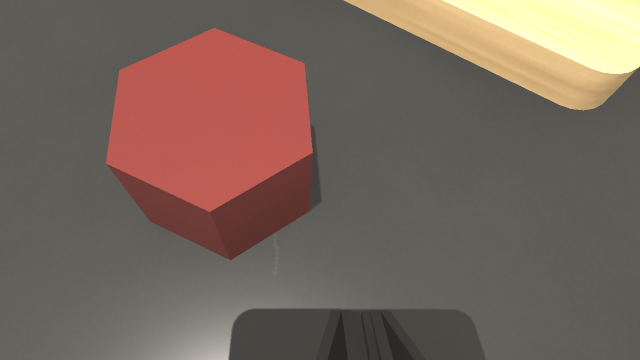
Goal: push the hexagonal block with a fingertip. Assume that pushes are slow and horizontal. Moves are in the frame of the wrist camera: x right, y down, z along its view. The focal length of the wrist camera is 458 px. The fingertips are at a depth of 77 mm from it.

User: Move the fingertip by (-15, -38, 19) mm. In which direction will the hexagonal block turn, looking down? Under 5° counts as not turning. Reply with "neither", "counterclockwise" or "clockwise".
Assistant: counterclockwise

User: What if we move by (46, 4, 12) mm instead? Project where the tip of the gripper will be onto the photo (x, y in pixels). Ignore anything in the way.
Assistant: (587, 338)

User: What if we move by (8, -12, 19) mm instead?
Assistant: (390, 250)
